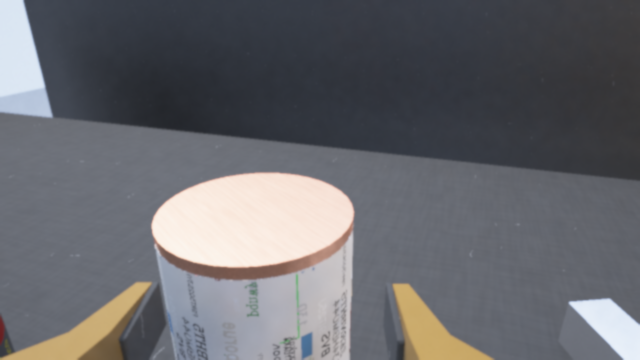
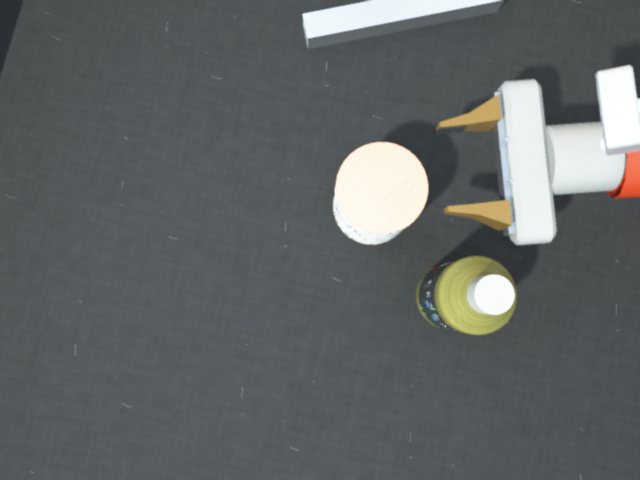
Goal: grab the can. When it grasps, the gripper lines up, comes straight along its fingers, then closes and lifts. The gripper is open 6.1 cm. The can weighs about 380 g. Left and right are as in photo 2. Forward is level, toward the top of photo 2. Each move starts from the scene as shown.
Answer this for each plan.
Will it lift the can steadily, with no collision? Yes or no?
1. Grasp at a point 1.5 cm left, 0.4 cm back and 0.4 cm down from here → No
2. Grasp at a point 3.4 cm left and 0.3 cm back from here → No
